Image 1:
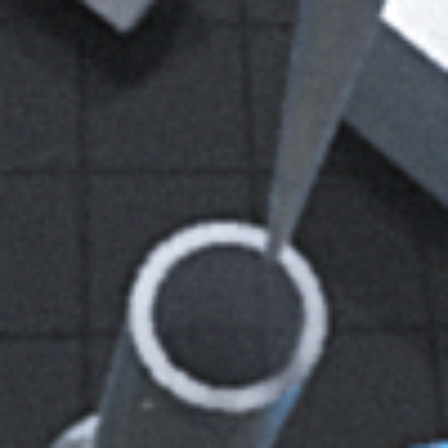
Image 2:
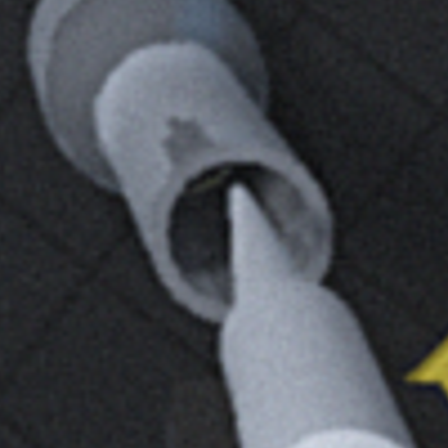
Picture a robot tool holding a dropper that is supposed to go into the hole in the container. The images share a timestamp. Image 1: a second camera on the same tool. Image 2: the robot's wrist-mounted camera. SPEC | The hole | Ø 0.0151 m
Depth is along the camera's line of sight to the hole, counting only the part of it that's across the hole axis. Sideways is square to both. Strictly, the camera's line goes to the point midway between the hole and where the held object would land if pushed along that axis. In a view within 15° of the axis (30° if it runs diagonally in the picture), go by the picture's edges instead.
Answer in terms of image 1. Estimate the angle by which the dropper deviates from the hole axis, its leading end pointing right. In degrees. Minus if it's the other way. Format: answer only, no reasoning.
3.4
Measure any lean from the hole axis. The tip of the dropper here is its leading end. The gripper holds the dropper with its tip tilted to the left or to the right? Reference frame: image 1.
The tip is tilted to the right.
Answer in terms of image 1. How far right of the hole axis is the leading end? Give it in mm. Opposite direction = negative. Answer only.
1.7
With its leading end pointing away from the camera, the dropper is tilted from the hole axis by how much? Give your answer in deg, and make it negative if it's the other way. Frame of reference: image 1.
-4.3
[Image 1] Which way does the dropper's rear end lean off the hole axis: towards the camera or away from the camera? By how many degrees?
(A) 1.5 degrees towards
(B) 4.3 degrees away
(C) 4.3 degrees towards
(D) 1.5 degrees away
B
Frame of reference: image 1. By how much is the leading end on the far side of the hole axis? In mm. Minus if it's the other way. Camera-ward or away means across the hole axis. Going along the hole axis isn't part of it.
5.1
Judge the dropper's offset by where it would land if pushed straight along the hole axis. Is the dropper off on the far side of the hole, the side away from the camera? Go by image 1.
Yes
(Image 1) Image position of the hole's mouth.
(229, 314)
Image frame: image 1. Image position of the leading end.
(271, 255)
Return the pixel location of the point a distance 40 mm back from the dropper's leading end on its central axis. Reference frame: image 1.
(337, 19)
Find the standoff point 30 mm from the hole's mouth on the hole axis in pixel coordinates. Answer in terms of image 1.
(281, 183)
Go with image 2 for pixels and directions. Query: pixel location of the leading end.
(238, 194)
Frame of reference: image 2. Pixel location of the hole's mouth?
(240, 233)
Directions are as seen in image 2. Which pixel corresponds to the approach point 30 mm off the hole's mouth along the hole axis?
(296, 329)
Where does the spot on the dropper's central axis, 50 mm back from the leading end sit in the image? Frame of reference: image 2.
(287, 336)
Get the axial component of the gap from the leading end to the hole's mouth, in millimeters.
4.8 mm
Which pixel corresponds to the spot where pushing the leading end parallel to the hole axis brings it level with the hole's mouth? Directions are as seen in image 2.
(231, 181)
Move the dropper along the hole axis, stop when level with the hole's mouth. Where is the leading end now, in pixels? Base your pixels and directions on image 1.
(263, 274)
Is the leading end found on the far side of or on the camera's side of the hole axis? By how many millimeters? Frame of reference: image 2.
Camera's side, 5.0 mm
